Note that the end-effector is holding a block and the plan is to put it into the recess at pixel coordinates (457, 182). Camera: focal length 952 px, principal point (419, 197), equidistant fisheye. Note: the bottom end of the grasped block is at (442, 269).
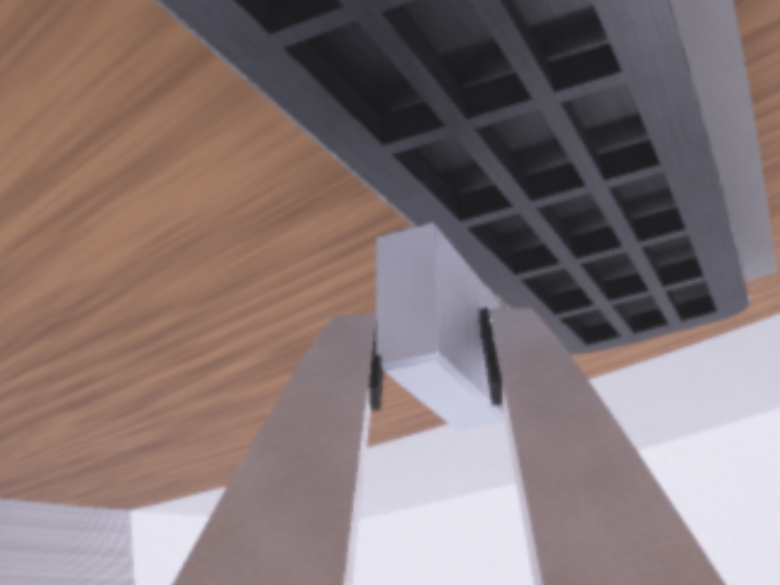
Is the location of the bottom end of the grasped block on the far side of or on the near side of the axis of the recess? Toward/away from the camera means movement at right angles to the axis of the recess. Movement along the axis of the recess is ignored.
far side
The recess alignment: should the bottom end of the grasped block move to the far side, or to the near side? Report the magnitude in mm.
near side, 5.5 mm
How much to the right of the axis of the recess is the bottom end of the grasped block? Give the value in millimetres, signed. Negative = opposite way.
-5.0
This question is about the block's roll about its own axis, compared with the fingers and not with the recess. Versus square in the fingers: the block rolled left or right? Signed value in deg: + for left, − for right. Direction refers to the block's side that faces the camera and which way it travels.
+22
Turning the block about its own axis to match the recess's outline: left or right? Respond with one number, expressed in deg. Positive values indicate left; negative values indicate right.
-1
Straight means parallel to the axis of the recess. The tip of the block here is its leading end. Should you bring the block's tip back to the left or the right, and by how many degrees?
The left, 5°
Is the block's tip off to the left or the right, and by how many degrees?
The right, 5°
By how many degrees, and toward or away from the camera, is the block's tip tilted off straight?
9 degrees, away from the camera.
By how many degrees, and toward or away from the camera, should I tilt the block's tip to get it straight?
9 degrees, toward the camera.
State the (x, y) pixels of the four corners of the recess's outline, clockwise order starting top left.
(391, 154), (454, 135), (514, 206), (460, 221)
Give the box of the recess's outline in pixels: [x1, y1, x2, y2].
[391, 135, 514, 221]
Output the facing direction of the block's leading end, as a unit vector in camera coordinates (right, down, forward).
[-0.03, -0.83, 0.56]
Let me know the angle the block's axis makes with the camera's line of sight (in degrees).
60°
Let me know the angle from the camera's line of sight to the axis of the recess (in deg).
64°
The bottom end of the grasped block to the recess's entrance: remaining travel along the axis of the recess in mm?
13.9 mm
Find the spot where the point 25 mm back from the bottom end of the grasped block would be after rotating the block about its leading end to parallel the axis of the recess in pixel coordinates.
(461, 404)
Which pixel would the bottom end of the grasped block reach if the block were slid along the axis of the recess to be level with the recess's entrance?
(432, 199)
